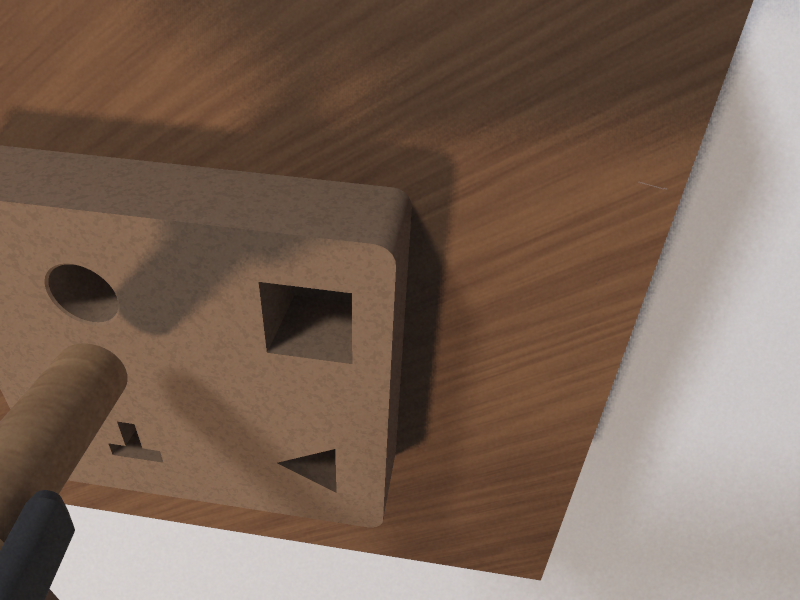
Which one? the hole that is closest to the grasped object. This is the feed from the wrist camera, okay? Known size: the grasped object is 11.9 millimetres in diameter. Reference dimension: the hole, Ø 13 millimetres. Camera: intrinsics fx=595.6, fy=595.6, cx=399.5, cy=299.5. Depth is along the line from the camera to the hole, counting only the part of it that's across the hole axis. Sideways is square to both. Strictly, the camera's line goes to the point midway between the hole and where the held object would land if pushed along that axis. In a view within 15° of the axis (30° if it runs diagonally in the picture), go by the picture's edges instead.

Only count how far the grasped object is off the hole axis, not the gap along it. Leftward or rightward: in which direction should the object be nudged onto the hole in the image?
Leftward
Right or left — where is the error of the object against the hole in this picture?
Right
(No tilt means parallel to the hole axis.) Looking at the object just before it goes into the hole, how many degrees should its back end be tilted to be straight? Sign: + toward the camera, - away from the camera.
-14.3°
